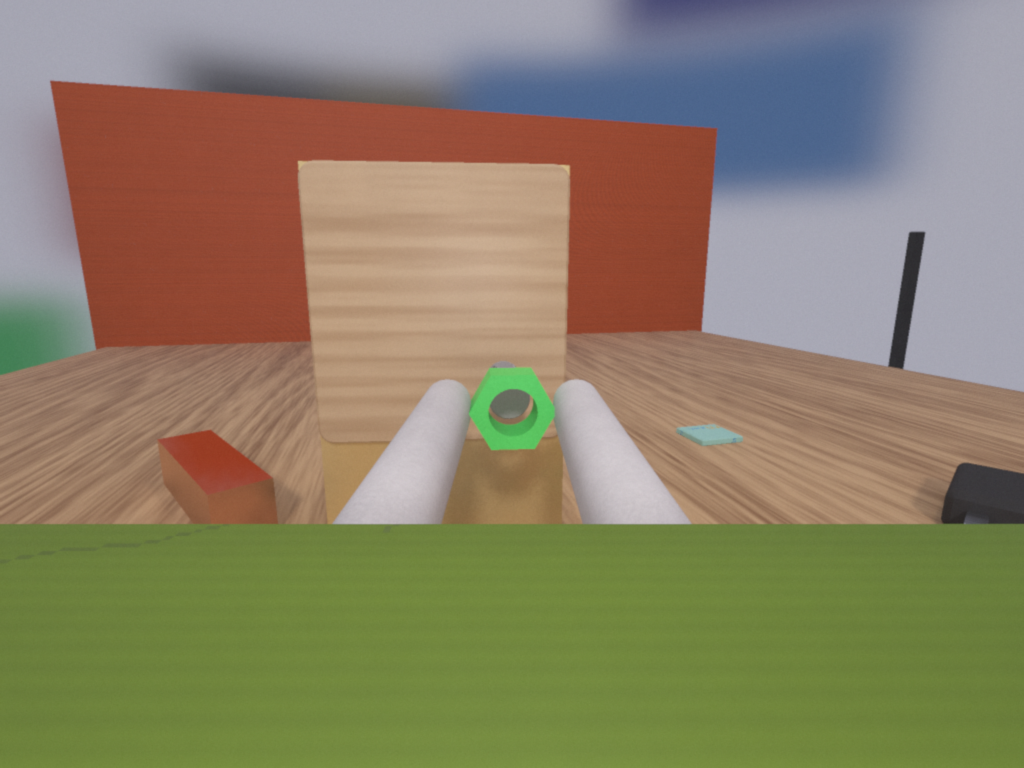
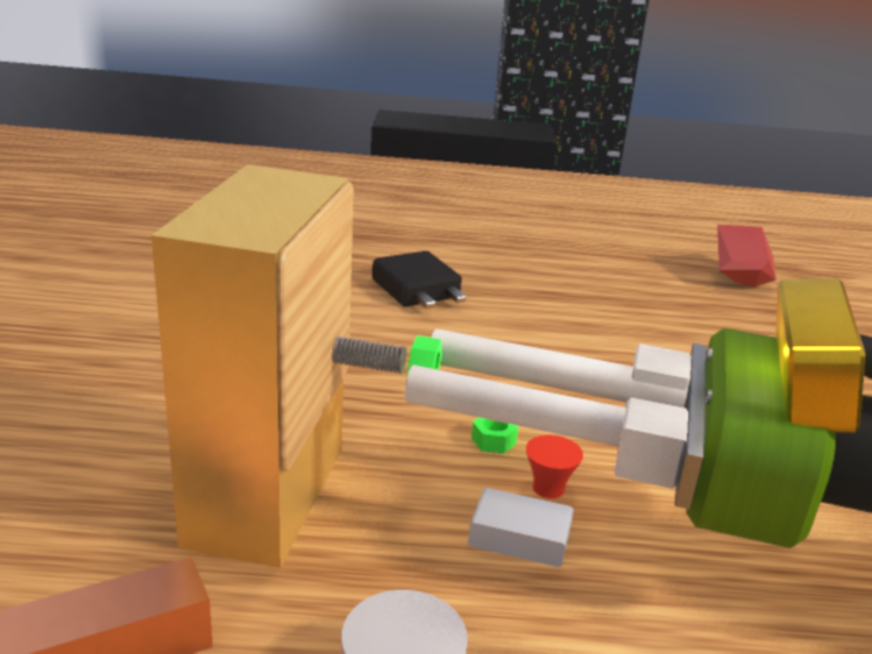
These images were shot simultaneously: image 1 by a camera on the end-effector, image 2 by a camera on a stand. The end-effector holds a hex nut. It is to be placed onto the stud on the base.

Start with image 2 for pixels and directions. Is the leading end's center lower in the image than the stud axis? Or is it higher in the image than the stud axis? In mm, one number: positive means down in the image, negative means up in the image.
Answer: 0
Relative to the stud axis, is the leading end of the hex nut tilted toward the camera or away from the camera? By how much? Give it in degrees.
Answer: 0°
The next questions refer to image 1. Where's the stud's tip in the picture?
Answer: (509, 399)
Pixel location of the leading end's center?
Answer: (510, 402)
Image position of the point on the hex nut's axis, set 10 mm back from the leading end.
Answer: (513, 412)
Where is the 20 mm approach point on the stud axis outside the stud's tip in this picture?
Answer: (515, 419)
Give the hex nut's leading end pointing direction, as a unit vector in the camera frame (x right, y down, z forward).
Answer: [-0.08, -0.22, 0.97]
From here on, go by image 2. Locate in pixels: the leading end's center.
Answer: (412, 361)
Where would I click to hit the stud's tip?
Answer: (403, 360)
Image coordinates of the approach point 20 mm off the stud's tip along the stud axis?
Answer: (451, 368)
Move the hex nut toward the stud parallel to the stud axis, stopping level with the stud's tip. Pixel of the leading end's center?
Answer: (403, 360)
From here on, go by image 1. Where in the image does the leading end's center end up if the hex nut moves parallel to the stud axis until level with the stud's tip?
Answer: (509, 399)
